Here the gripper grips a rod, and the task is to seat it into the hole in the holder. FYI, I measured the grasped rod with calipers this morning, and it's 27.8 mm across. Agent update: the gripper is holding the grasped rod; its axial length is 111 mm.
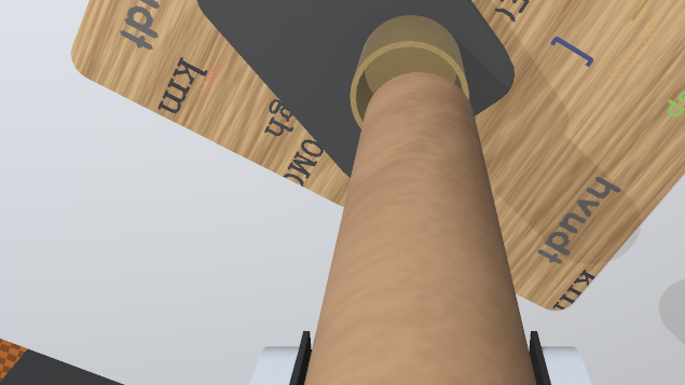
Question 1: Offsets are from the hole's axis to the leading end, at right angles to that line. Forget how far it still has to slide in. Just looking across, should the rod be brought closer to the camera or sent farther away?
farther away
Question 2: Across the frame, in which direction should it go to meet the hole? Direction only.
left
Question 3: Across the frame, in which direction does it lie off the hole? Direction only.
right
